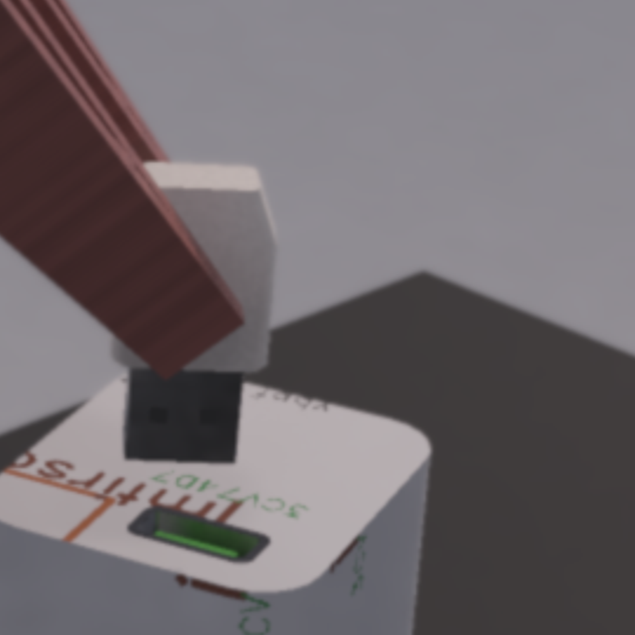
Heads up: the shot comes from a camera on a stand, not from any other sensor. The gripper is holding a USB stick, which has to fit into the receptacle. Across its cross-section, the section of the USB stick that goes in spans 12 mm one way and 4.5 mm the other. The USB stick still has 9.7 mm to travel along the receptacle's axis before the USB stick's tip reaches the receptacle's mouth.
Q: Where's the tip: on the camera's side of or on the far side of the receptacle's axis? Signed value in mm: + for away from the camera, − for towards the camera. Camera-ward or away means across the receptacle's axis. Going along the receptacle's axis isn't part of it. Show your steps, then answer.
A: Tip at (178, 453), receptacle at (198, 534)
Gap along the axis ≈ 9.7 mm
Pushed straight in, it lands at (173, 533)
Its miss has a component of 1.0 px towards the camera
Scale that way ≈ 4.45 px/mm
Offset = 1.0 / 4.45 = 0.2 mm
=> -0.2
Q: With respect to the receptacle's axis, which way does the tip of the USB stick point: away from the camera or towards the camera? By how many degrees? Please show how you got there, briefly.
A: Tip at (178, 453)
30 mm back along its center line: (199, 193)
If it were straight, that would be at (194, 191)
The difference has a component of 1.7 px towards the camera
At about 3.61 px/mm, that's 1.7 / 3.61 = 0.5 mm
Its tail end leans asin(0.5 / 30) = 1° that way, so its tip points away from the camera
=> 1 deg away
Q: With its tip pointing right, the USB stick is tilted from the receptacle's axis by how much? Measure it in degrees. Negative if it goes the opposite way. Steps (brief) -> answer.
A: Tip at (178, 453)
30 mm back along its center line: (199, 193)
If it were straight, that would be at (194, 191)
The difference has a component of 5.7 px right
At about 9.84 px/mm, that's 5.7 / 9.84 = 0.6 mm
Its tail end leans asin(0.6 / 30) = 1° that way, so its tip points left
=> -1
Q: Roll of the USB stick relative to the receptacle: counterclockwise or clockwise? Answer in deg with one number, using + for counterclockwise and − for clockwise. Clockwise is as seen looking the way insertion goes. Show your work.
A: Across its tip, its midline runs from (122, 451) to (234, 456)
Matched to the receptacle, that would run from (128, 439) to (229, 468)
So it's rolled about 29° counterclockwise
=> 29
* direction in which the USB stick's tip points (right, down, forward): [-0.06, 0.90, 0.43]
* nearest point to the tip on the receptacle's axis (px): (203, 454)
